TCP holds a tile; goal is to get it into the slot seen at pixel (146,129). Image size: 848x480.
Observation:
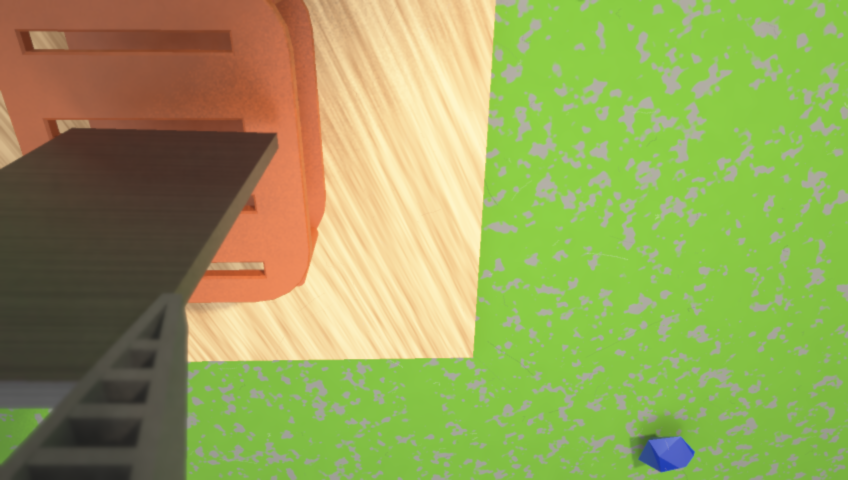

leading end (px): [177, 137]
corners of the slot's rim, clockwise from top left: [45, 120], [241, 120], [244, 137], [51, 138]
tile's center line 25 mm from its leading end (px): [132, 177]
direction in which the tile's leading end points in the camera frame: [-0.03, -0.47, 0.88]
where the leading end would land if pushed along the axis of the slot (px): [189, 126]
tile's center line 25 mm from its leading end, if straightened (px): [132, 177]
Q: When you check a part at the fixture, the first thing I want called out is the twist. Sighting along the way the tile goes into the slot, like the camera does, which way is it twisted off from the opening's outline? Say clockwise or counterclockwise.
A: clockwise
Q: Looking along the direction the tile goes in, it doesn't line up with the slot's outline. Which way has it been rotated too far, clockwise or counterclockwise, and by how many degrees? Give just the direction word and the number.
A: clockwise 1.5
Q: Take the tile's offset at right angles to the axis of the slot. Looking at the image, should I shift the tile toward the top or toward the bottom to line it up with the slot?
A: Shift it toward the bottom of the image.
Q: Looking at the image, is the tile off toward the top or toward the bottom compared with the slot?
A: It's off toward the top of the image.
